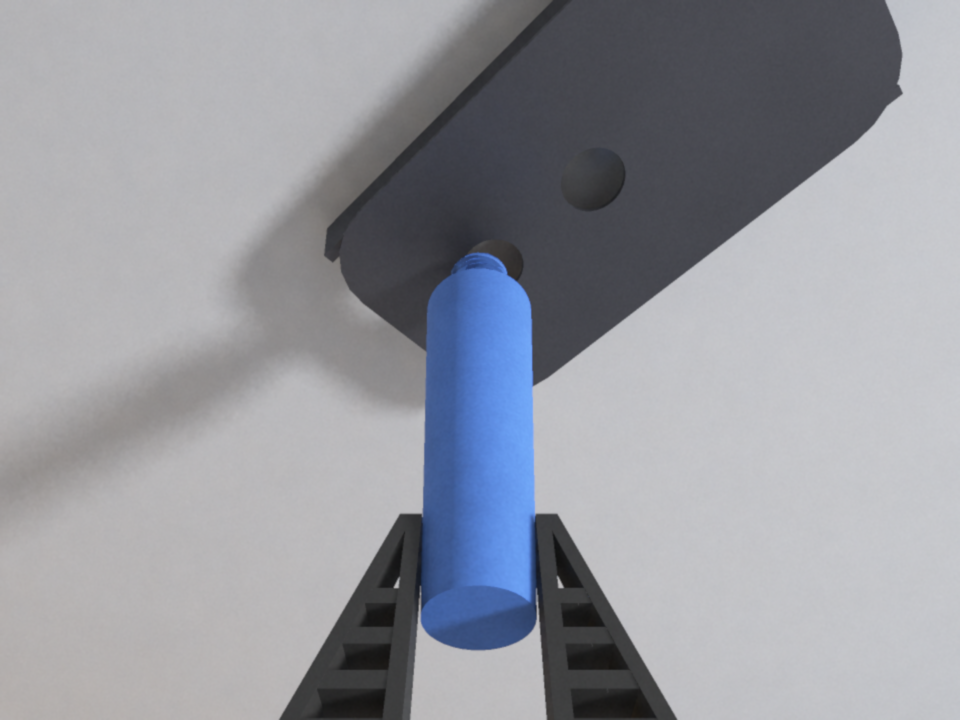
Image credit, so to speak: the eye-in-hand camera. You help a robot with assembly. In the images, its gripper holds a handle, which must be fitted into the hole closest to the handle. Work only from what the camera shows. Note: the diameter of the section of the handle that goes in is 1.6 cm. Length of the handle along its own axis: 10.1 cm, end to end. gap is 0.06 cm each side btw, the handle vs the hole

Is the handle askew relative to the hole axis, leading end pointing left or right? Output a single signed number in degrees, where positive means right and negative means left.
8
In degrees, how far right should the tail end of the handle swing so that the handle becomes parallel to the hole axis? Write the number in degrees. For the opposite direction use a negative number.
8
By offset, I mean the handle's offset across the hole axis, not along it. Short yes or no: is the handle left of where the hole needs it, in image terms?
Yes
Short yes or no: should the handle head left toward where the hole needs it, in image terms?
No
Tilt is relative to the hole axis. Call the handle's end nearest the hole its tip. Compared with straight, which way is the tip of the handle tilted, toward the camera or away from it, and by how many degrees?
Away from the camera, 2°
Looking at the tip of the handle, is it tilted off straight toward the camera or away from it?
Away
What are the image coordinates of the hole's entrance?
[493, 267]
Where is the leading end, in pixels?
[479, 277]
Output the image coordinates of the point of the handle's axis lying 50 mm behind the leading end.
[478, 396]
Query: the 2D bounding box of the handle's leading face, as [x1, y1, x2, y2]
[452, 253, 505, 299]
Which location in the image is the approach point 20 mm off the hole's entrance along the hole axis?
[505, 305]
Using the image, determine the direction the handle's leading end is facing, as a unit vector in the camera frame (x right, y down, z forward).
[0.00, -0.60, 0.80]
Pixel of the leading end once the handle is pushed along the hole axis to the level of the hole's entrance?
[476, 269]
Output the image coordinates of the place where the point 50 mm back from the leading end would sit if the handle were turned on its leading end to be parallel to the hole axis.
[512, 395]
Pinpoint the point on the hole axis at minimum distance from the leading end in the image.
[495, 275]
